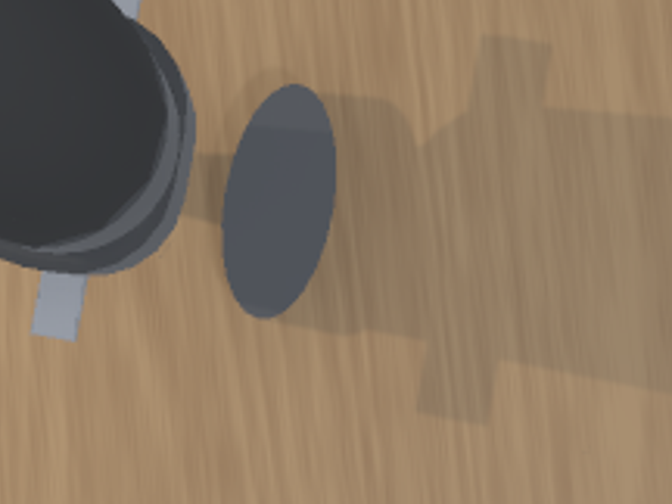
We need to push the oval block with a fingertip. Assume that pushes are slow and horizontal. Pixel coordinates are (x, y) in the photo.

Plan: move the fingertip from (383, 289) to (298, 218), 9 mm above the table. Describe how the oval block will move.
It slides along with almost no turn.
